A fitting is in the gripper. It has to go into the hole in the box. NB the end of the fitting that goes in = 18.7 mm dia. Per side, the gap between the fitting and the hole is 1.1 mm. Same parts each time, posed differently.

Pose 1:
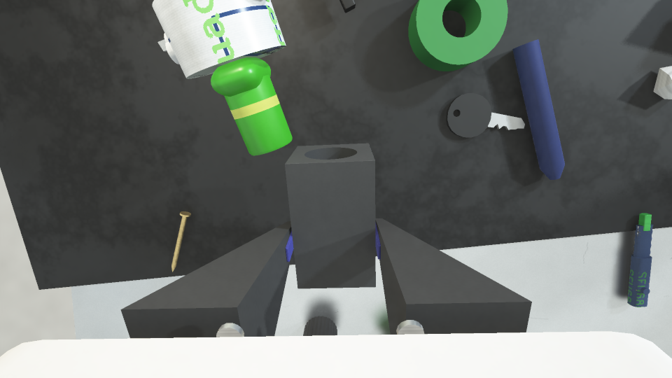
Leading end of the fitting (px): [271, 146]

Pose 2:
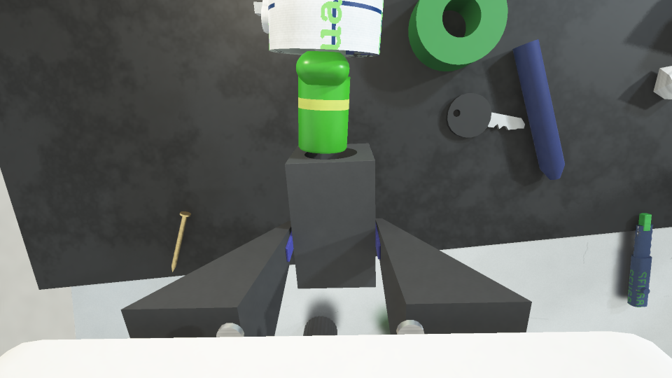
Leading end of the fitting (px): [322, 148]

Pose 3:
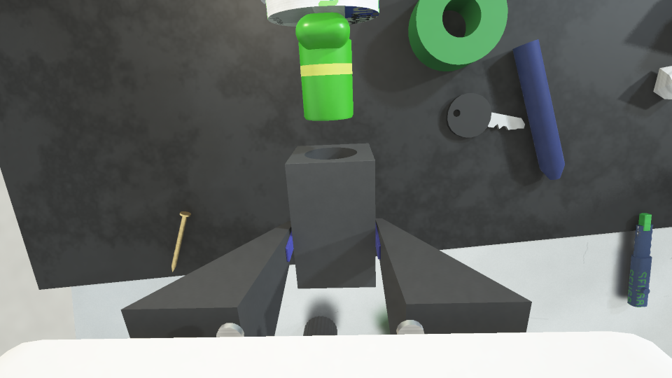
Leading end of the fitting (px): [328, 117]

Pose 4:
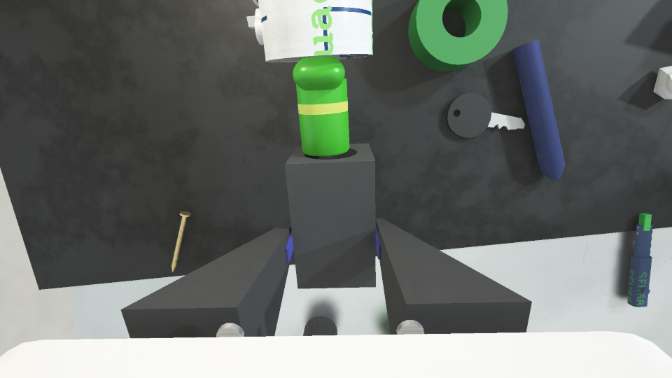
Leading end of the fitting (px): [326, 150]

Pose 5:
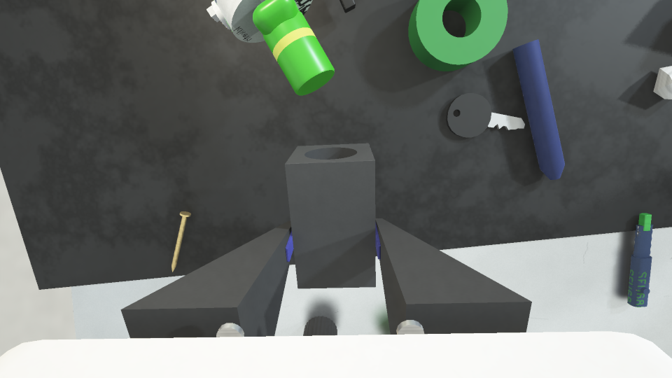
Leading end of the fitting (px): [315, 83]

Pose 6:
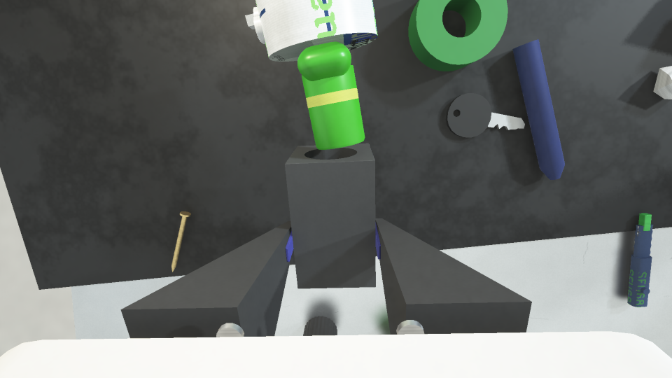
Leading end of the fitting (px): [340, 144]

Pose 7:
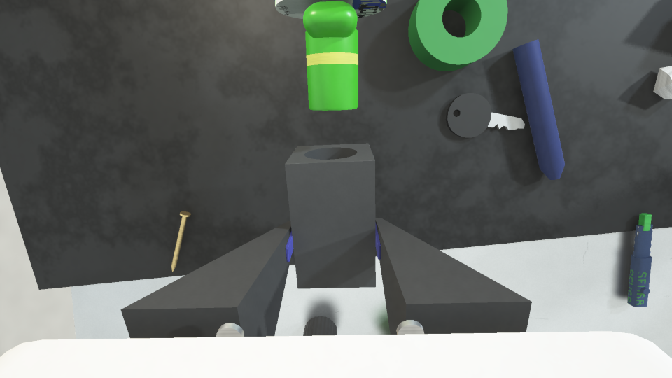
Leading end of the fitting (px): [333, 108]

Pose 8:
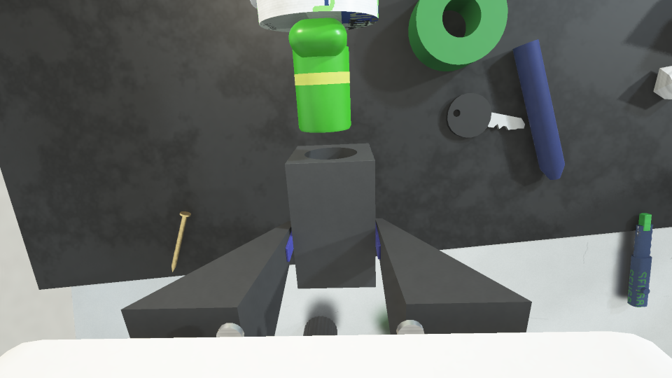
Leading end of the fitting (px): [325, 128]
